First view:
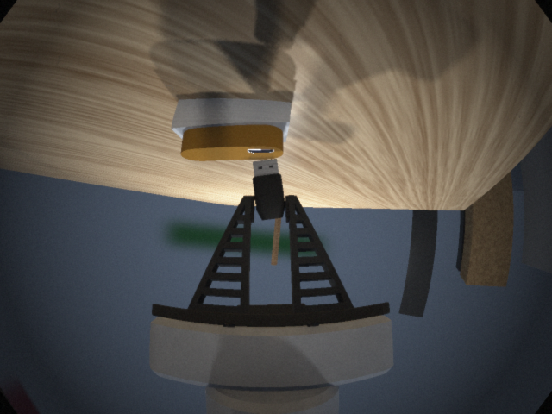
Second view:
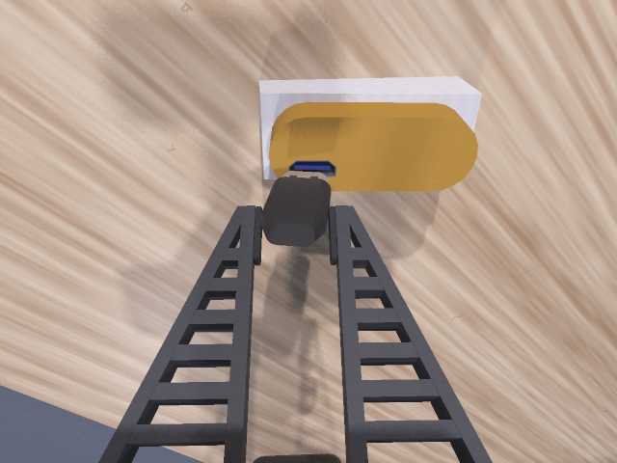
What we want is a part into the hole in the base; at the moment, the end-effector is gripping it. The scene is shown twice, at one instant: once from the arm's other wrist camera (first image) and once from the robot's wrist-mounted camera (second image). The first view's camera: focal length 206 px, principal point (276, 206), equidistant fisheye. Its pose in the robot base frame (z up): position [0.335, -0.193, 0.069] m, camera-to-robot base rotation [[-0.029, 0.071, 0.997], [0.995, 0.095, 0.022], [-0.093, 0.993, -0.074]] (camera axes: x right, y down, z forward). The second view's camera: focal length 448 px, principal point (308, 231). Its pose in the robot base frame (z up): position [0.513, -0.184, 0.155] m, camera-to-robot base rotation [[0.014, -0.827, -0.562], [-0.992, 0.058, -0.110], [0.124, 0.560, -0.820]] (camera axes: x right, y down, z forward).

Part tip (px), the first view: (264, 160)
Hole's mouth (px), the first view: (260, 151)
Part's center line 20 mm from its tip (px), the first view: (269, 194)
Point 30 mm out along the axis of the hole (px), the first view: (260, 201)
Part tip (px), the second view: (305, 178)
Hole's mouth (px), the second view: (312, 168)
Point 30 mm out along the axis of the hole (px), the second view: (316, 220)
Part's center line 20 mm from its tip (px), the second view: (297, 208)
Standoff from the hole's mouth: 6 mm
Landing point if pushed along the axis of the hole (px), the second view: (304, 169)
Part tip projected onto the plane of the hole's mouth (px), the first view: (264, 151)
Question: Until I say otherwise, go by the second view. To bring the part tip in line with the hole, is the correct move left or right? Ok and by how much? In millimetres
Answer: 2 mm right
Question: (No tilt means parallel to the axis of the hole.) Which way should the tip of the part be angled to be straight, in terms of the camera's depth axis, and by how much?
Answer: Toward the camera, 4°
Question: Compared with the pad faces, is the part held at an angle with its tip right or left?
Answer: Right
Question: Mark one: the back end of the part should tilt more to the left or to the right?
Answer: right
